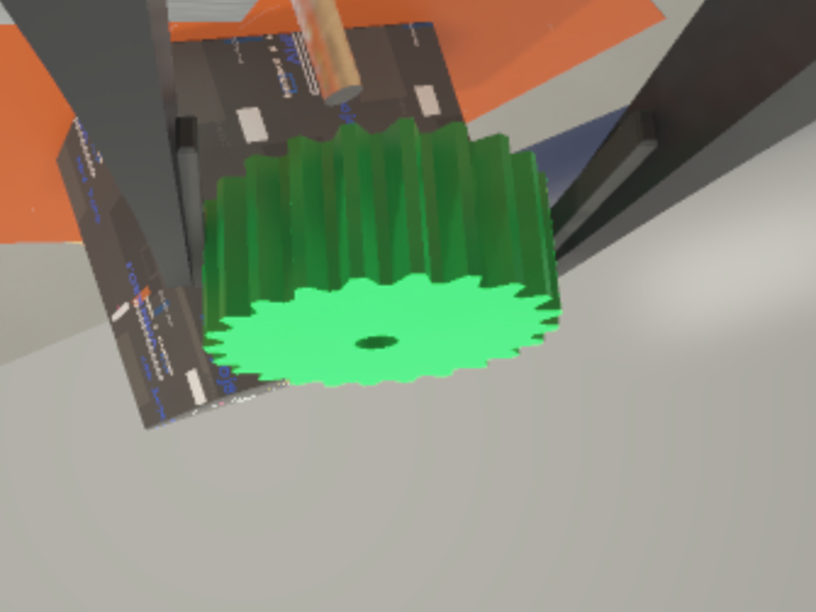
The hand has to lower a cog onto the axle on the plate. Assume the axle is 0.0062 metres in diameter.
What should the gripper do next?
Tilt the cog's tail end 13° right and 16° away from the camera, pivoting on its leading end. Shift the cog 2.1 mm right and 0.7 mm away from the camera. Then slide it straight on.
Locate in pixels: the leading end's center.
x=368, y=217
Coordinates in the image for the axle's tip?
x=343, y=95
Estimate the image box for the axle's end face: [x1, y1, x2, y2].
[324, 84, 362, 105]
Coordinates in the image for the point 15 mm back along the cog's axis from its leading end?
x=374, y=309
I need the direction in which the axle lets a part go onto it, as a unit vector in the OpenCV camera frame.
[-0.31, -0.95, -0.01]
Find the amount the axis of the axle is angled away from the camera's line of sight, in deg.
71
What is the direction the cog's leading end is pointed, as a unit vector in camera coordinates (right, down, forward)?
[-0.03, -0.98, 0.20]
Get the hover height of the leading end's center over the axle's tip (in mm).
19.1
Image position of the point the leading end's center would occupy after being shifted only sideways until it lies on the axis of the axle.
x=381, y=213
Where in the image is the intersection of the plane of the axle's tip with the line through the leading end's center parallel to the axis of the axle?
x=330, y=99
